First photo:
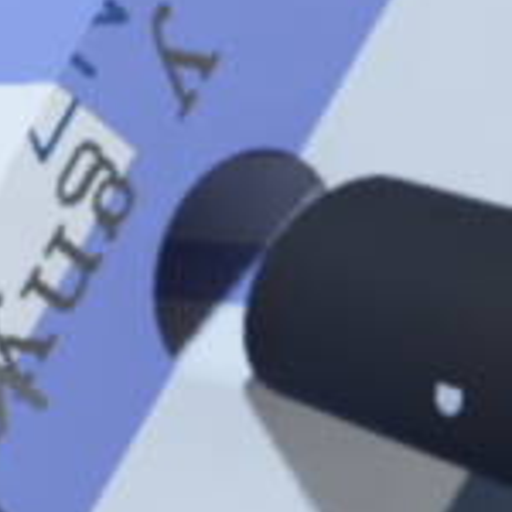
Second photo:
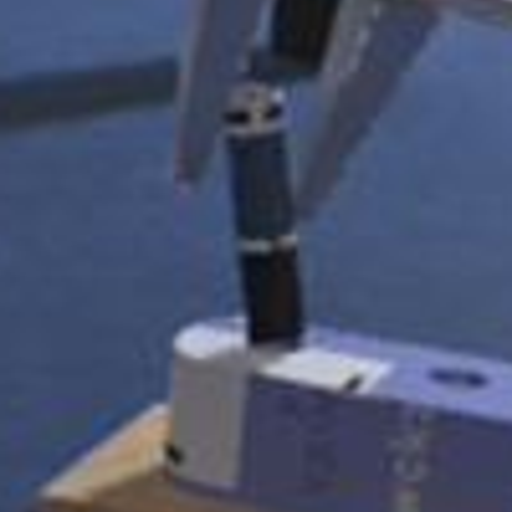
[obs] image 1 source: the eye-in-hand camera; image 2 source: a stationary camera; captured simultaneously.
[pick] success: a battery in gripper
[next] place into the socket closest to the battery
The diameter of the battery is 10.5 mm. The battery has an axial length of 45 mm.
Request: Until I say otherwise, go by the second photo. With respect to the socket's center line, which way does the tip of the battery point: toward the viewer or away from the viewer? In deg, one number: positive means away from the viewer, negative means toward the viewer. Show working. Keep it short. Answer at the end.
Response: If it were straight, the battery would be seen about 74° from end-on
It's seen about 73° from end-on
Its tail end leans 74 - 73 = 1° toward the viewer, so its tip points away from the viewer
Answer: 1
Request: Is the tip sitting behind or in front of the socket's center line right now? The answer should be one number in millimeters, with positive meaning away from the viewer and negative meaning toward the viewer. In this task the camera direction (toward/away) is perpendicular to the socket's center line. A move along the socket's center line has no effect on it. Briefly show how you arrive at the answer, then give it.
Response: The second photo: tip at (276, 335), socket at (275, 343)
The first photo: tip at (333, 286), socket at (248, 270)
Let g be the gap along the axis, d the offset away from the second photo's camera, and s the offset to the right in the second photo
s ≈ 0.1 mm
In the second photo it looks 1.4 mm out along the axis: 0.96 g + 0.27 d = 1.4
In the first photo it looks 3.4 mm out along the axis: 0.75 g - 0.65 d + 0.13 s = 3.4
Solving: g = 2.2 mm, d = -2.7 mm
Answer: -2.7
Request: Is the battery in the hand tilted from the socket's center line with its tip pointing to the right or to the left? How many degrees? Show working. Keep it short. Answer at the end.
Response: Tip at (276, 335)
30 mm back along its center line: (258, 171)
If it were straight, that would be at (294, 170)
The difference has a component of 35.9 px to the left
At about 5.75 px/mm, that's 35.9 / 5.75 = 6.2 mm
Its tail end leans asin(6.2 / 30) = 12° that way, so its tip points to the right
Answer: 12° right
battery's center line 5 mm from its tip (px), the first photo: (429, 319)
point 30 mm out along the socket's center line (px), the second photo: (293, 179)
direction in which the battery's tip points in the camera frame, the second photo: [0.11, 0.97, 0.22]
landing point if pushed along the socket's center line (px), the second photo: (275, 347)
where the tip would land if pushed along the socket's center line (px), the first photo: (290, 283)
